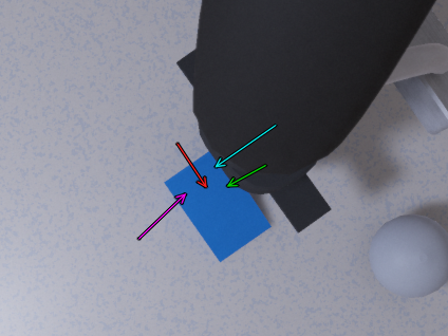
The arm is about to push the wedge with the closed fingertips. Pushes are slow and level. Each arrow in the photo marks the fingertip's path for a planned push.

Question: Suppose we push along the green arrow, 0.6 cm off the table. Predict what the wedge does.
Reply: It slides along with almost no turn.
